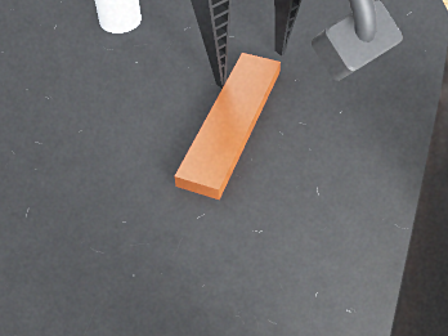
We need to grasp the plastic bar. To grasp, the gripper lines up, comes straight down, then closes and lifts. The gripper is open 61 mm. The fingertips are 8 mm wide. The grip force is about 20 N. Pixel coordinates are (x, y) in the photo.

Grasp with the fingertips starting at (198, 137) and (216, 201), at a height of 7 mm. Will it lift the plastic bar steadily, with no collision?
No
